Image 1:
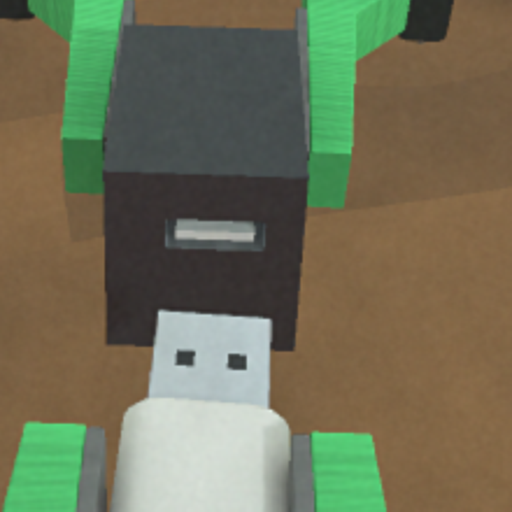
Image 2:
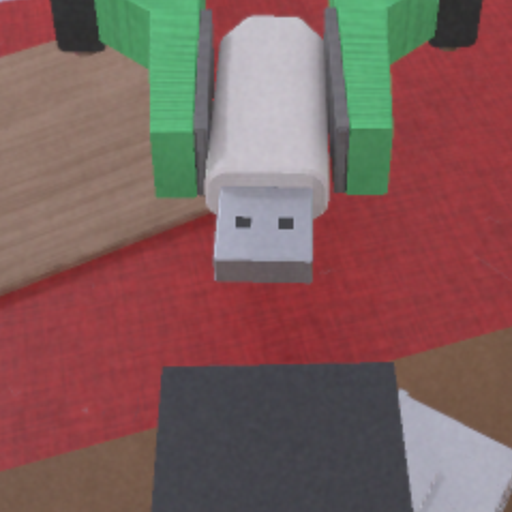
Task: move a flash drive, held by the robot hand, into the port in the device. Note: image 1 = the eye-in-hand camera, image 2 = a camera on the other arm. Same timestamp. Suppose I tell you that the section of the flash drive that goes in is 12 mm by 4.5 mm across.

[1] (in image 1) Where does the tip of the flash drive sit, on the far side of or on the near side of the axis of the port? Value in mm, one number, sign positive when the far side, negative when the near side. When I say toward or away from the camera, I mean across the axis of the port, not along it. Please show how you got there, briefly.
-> Image 1: tip at (214, 327), port at (215, 235)
Image 2: tip at (263, 271), port at (265, 416)
Let g be the gap along the axis, d the offset away from image 1's camera, and s the offset to the right in image 1
s ≈ 0.1 mm
In image 1 it looks 9.2 mm out along the axis: 0.73 g + 0.69 d = 9.2
In image 2 it looks 16.2 mm out along the axis: 0.85 g - 0.52 d + 0.01 s = 16.2
Solving: g = 16.5 mm, d = -4.1 mm
Answer: -4.1

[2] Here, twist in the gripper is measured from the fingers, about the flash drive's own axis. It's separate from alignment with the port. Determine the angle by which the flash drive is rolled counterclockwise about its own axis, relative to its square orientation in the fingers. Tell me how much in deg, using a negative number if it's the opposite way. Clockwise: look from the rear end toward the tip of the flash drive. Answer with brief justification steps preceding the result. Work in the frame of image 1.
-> Across its tip, its midline runs from (158, 323) to (270, 331)
Square in the fingers, that would run from (158, 323) to (270, 331)
So it's rolled about 0°
Answer: 0

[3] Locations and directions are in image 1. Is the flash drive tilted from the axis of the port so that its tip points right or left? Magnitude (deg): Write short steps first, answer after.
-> Tip at (214, 327)
10 mm back along its center line: (207, 413)
If it were straight, that would be at (212, 413)
The difference has a component of 4.9 px left
At about 10.08 px/mm, that's 4.9 / 10.08 = 0.5 mm
Its rear end leans asin(0.5 / 10) = 3° that way, so its tip points right
Answer: right, 3°
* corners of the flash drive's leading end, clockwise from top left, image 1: (158, 308), (271, 317), (269, 346), (158, 338)
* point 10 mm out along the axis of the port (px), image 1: (213, 303)
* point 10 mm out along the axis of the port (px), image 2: (264, 338)
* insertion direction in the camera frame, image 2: [0.03, 0.60, -0.80]
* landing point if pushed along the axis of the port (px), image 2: (265, 395)
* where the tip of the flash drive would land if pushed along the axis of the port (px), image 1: (216, 210)

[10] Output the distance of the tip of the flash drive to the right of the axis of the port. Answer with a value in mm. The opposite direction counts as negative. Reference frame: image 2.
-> 0.0
